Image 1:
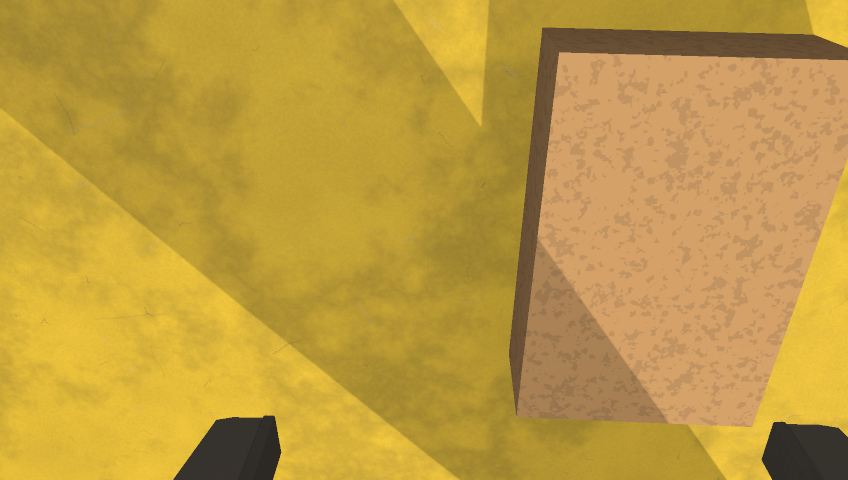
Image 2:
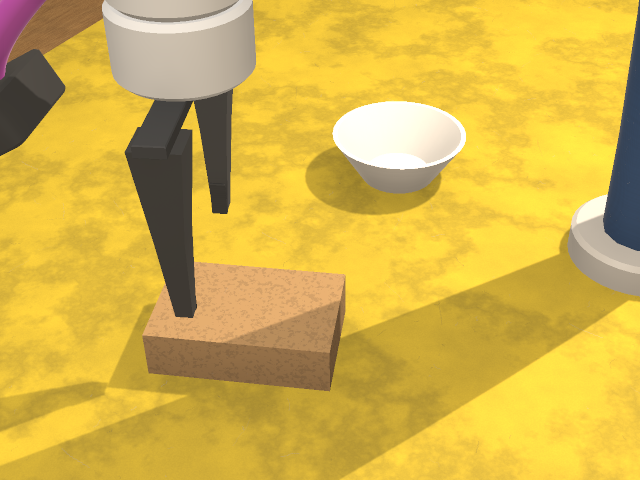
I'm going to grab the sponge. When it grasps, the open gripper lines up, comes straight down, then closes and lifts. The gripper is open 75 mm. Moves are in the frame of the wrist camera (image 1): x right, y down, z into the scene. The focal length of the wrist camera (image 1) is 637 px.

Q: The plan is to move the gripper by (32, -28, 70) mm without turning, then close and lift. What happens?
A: A finger hits the sponge on the way in.

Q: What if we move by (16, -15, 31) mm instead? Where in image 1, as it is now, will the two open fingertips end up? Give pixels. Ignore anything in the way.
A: (391, 315) and (764, 317)

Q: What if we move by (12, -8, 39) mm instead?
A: (374, 341) and (724, 343)

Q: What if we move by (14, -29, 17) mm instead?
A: (375, 249) and (794, 249)
